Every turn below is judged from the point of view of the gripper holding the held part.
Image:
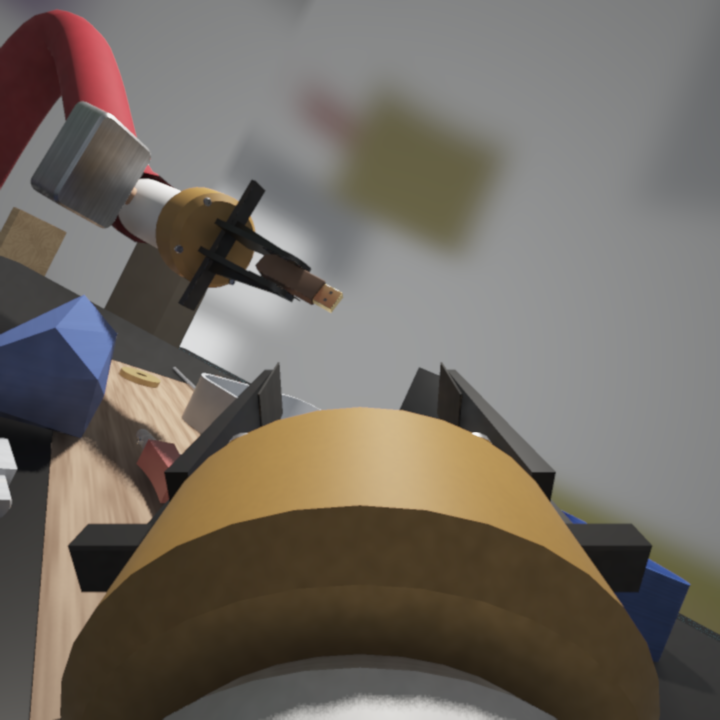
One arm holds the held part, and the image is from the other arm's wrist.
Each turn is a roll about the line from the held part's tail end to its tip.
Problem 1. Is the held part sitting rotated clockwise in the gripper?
No
